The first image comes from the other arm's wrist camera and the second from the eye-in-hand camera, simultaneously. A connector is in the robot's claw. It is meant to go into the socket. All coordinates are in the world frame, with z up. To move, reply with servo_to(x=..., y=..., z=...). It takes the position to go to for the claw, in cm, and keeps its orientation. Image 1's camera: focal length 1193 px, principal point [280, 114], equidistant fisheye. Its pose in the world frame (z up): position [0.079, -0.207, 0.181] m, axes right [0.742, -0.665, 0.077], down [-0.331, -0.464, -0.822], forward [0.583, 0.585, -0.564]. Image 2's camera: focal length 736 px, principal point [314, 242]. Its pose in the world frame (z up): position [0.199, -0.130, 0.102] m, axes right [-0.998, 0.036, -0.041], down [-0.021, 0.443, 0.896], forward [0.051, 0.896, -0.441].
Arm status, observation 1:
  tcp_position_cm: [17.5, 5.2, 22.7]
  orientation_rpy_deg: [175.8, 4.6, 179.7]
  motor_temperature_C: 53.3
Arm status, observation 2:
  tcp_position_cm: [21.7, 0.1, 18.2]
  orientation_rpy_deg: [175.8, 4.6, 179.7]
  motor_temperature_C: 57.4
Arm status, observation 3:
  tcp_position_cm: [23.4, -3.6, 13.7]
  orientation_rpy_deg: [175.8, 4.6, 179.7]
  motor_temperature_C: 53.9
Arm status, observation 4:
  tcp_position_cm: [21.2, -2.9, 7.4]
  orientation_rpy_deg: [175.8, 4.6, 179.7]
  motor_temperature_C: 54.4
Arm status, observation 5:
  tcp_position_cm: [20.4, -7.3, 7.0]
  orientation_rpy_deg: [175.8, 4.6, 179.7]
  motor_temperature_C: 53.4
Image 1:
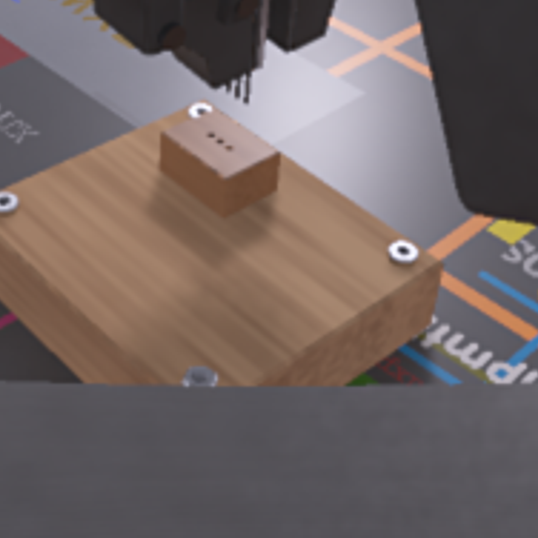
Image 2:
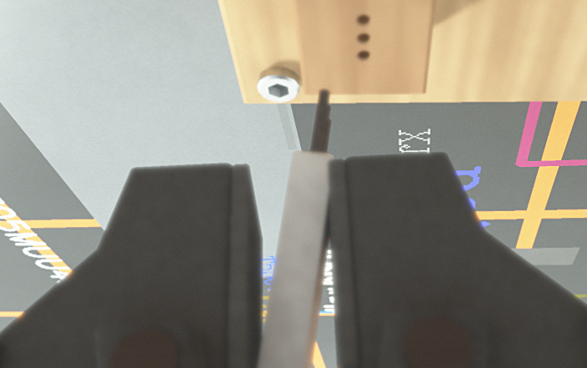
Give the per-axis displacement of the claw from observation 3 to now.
[-3.0, -3.7, -6.7]
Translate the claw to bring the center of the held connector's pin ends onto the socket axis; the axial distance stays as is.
servo_to(x=20.0, y=-7.3, z=7.0)
